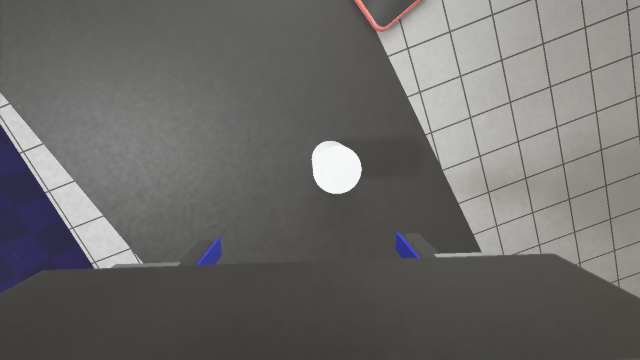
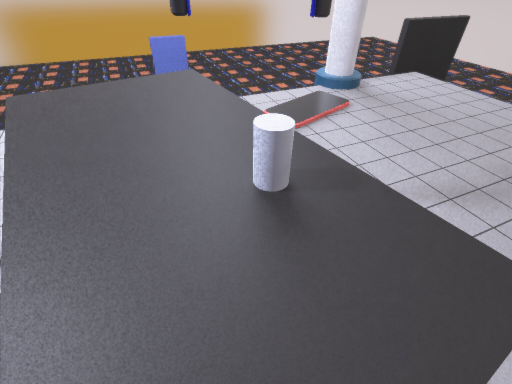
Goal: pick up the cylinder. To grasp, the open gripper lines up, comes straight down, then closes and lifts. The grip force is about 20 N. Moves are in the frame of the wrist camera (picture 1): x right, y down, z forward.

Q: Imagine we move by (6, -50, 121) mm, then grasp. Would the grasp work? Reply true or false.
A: true

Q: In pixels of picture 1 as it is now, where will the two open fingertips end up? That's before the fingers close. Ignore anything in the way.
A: (276, 160) and (364, 159)

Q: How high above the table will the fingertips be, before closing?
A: 30 mm

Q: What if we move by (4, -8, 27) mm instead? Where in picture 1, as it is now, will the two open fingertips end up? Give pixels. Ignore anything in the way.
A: (246, 221) and (389, 217)

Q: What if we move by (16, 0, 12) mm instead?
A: (260, 240) and (418, 235)
